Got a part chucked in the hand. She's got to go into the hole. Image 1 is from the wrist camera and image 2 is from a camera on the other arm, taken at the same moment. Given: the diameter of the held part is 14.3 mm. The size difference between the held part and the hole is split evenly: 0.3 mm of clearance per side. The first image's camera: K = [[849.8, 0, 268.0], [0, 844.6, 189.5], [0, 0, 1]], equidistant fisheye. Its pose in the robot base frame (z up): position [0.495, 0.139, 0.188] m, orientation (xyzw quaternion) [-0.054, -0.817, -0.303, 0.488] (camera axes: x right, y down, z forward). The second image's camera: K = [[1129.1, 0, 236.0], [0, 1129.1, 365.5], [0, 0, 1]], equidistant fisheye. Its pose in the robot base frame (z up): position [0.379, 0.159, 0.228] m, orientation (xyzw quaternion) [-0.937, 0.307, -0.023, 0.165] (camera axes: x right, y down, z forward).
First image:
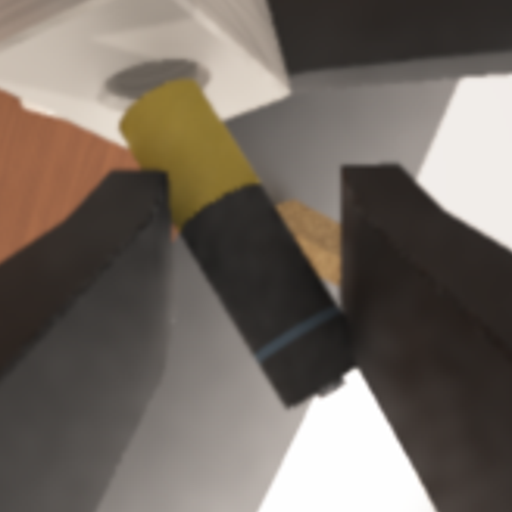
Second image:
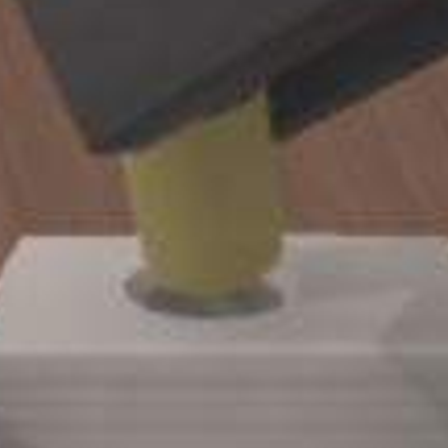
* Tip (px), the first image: (157, 105)
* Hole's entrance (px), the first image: (153, 87)
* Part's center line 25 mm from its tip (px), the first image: (240, 240)
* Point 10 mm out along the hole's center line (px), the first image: (166, 145)
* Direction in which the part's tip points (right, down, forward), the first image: [-0.52, -0.82, 0.24]
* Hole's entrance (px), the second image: (212, 284)
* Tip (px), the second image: (214, 254)
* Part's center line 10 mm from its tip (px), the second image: (200, 171)
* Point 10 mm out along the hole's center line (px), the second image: (212, 191)
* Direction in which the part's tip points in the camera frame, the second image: [0.12, 0.74, 0.66]
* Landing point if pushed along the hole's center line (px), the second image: (214, 284)
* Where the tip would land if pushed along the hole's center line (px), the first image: (153, 86)
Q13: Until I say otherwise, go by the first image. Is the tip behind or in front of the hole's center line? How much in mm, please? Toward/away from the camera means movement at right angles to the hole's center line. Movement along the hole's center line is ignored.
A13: In front, 0.2 mm
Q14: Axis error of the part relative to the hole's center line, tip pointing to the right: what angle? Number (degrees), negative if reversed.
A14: -18
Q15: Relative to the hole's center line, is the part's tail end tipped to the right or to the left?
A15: Right
